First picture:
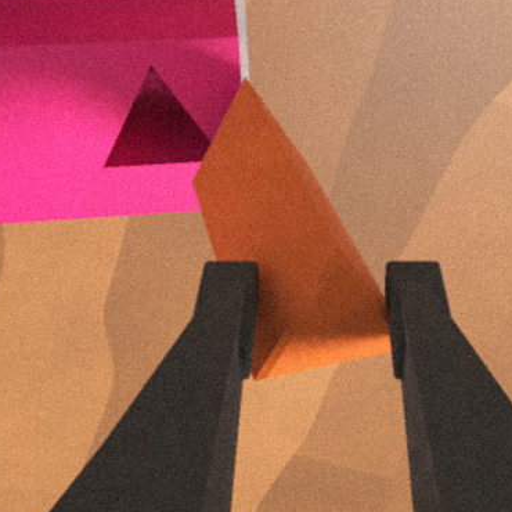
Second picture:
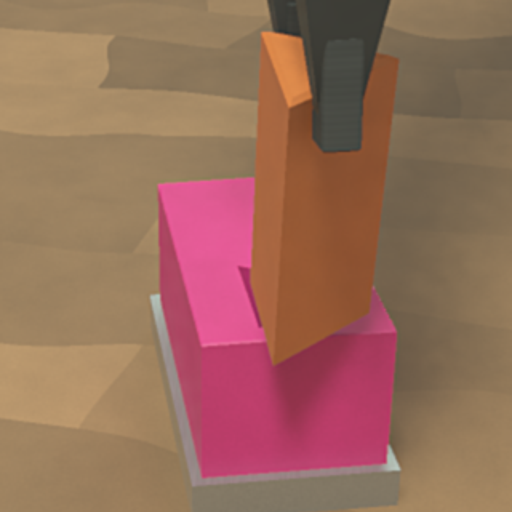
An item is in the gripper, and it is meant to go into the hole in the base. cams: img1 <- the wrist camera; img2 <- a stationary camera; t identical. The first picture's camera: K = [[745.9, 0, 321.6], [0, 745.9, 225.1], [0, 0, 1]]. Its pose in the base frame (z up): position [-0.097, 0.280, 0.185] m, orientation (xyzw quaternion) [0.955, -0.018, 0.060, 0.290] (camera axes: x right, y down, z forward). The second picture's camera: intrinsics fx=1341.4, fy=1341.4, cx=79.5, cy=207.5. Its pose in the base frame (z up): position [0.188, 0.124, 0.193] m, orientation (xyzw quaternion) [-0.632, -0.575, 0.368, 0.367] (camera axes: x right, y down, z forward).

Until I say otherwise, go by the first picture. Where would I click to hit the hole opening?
(160, 132)
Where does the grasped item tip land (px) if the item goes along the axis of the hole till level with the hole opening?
(247, 131)
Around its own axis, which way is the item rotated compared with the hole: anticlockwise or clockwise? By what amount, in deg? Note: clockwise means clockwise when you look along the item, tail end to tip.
0°
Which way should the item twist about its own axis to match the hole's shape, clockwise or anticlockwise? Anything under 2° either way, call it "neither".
neither
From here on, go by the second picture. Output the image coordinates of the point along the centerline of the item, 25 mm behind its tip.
(302, 245)
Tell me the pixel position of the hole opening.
(282, 293)
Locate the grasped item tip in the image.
(297, 322)
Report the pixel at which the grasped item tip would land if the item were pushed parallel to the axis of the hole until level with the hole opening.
(296, 339)
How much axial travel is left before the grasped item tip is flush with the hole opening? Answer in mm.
5 mm
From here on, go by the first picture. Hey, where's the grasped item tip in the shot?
(248, 140)
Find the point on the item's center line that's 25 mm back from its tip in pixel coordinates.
(270, 188)
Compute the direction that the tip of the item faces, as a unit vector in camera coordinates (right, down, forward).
[-0.29, -0.54, 0.79]
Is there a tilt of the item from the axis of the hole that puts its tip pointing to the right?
no
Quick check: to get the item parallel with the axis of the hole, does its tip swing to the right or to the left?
right
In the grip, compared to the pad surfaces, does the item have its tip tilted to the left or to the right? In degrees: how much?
left, 17°
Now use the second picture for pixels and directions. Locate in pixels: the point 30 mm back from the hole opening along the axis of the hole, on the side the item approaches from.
(285, 193)
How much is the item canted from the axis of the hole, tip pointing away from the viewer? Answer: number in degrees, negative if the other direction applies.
+10
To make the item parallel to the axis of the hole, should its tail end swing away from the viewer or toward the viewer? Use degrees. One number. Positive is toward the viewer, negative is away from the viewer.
-10
